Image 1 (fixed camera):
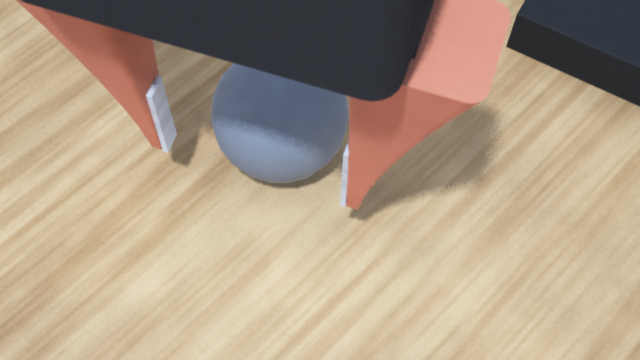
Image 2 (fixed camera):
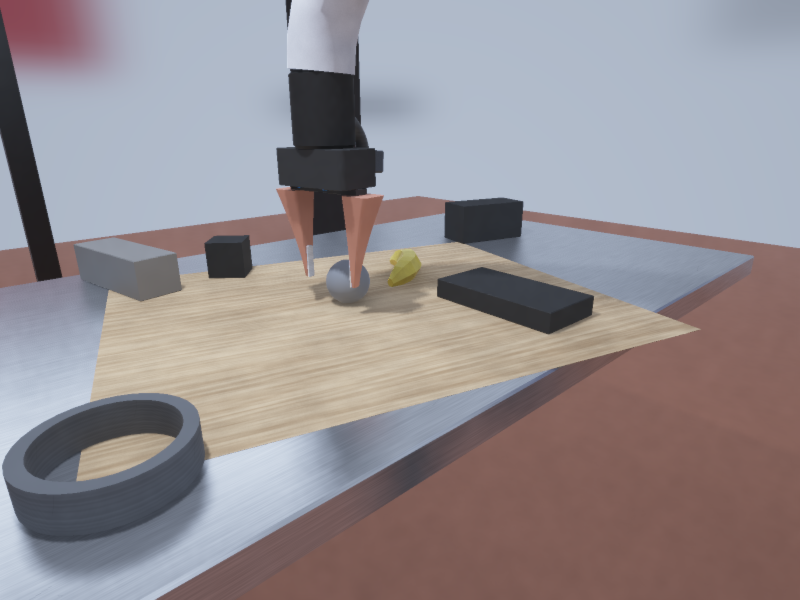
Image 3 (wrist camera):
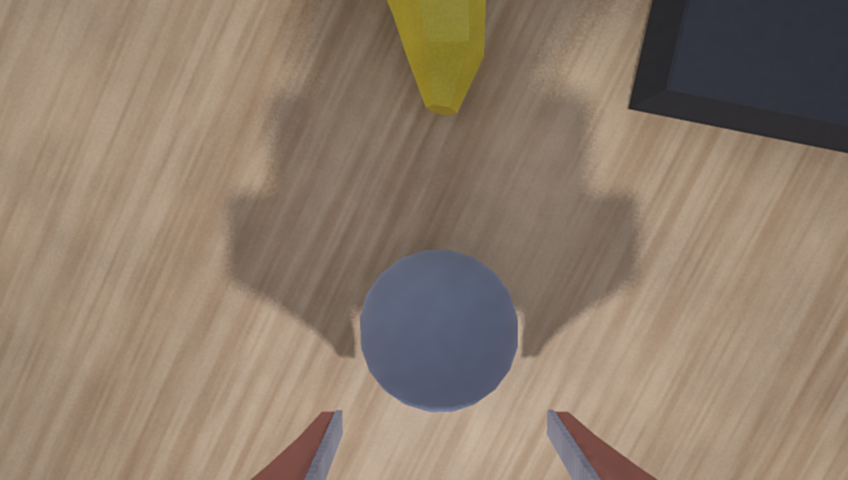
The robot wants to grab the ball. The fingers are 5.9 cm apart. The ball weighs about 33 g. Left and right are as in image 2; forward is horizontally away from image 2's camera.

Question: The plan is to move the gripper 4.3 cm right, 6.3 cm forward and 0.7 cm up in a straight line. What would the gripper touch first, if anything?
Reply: Nothing
